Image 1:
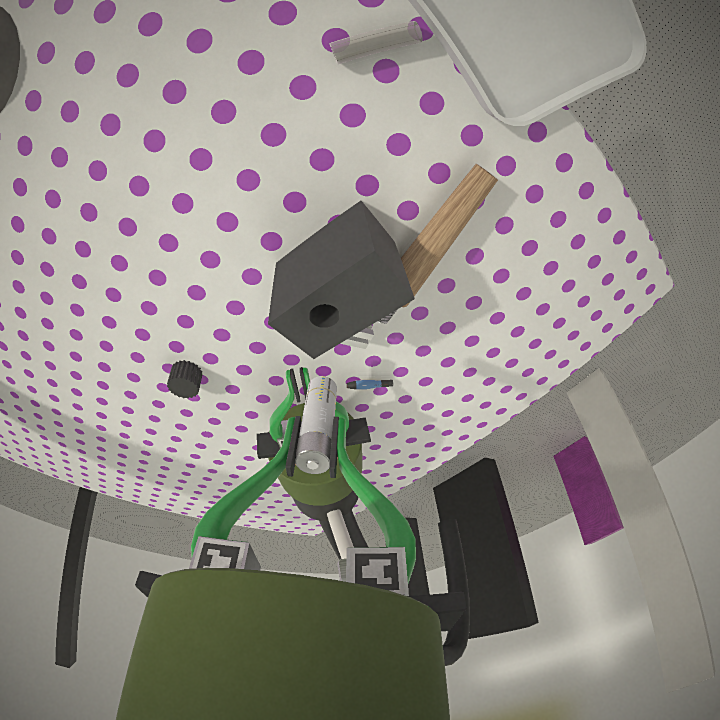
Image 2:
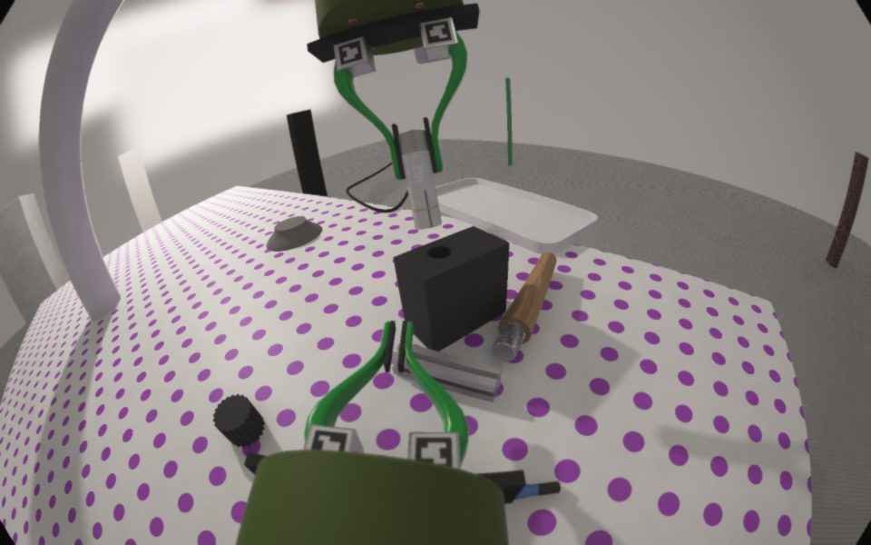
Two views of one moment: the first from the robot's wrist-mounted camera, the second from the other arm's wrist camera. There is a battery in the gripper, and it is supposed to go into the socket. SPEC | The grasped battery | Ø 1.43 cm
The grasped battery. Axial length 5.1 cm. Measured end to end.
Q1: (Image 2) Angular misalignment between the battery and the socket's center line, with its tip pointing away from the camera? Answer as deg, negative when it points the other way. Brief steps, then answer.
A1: If it were straight, the battery would be seen about 66° from end-on
It's seen about 82° from end-on
Its rear end leans 82 - 66 = 16° away from the camera, so its tip points toward the camera
Answer: -16
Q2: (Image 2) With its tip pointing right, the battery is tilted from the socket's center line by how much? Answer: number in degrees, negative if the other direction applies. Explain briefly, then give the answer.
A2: Tip at (428, 226)
50 mm back along its center line: (411, 132)
If it were straight, that would be at (418, 130)
The difference has a component of 8.2 px left
At about 2.05 px/mm, that's 8.2 / 2.05 = 4.0 mm
Its rear end leans asin(4.0 / 50) = 5° that way, so its tip points right
Answer: 5
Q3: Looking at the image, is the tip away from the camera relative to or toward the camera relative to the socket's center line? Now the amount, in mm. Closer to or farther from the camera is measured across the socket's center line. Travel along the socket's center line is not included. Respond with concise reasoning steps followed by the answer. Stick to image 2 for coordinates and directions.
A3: Image 2: tip at (428, 226), socket at (439, 252)
Image 1: tip at (322, 387), socket at (324, 316)
Let g be the gap along the axis, d the offset away from image 2's camera, and s the offset to the right in image 2
s ≈ -4.8 mm
In image 2 it looks 13.9 mm out along the axis: 0.88 g + 0.48 d + 0.01 s = 13.9
In image 1 it looks 35.1 mm out along the axis: 0.65 g - 0.75 d - 0.07 s = 35.1
Solving: g = 27.9 mm, d = -22.1 mm
Answer: Toward, 22.1 mm
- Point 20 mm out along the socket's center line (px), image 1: (325, 344)
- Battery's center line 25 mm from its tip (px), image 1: (318, 421)
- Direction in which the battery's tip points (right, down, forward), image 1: [0.00, -0.54, 0.84]
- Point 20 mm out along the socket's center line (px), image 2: (436, 223)
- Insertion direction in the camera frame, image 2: [0.08, 0.84, 0.53]
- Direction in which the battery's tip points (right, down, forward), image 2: [0.17, 0.94, 0.28]
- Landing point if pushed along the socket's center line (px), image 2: (433, 271)
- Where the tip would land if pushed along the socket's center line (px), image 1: (321, 347)
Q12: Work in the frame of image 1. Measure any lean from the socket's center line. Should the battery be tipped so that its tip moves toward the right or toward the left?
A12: Its tip should move toward the left.
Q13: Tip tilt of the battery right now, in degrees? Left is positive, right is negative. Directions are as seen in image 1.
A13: -6°
